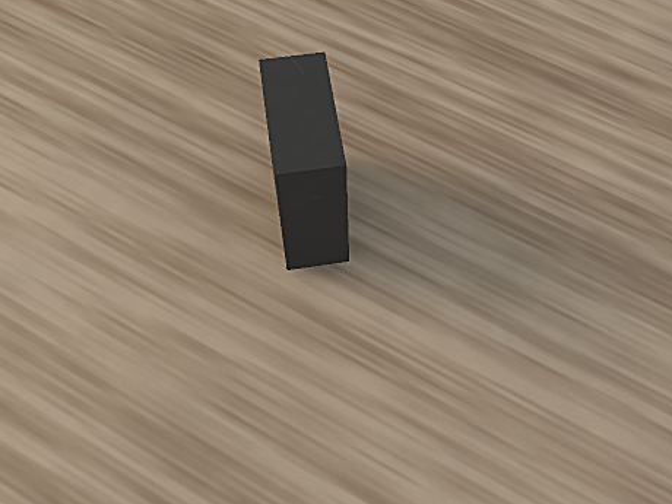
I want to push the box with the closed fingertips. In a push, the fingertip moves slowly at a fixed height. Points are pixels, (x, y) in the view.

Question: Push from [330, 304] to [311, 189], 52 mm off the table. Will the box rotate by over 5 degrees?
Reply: No
